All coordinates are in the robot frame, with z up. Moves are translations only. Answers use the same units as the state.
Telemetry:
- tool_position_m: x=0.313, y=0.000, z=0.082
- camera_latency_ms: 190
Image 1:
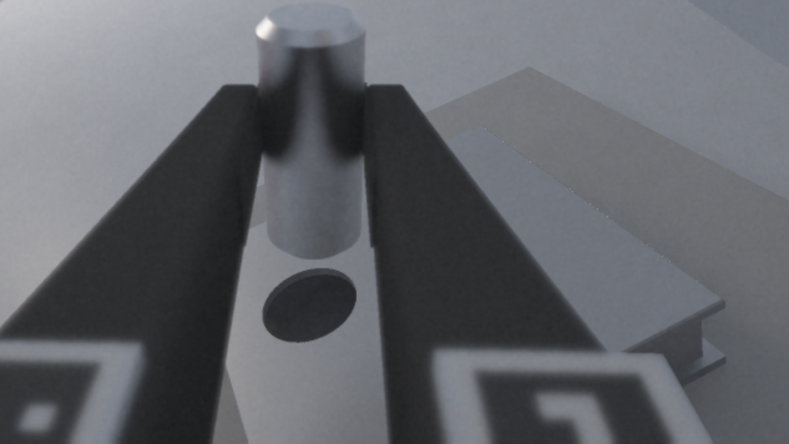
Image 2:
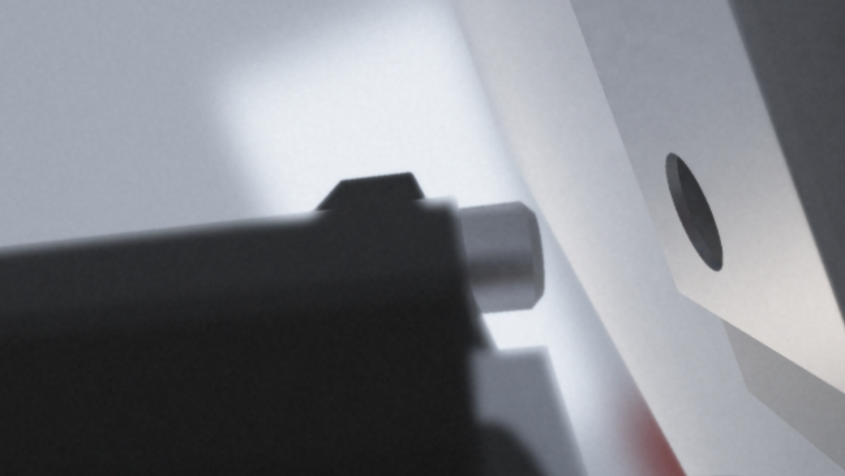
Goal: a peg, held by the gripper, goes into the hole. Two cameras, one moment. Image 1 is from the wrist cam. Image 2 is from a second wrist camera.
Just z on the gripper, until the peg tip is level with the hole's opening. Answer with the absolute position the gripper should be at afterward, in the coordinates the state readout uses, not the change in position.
x=0.313, y=0.000, z=0.053
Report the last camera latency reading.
190 ms
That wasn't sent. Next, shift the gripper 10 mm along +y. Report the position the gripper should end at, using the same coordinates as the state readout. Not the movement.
x=0.313, y=0.010, z=0.082
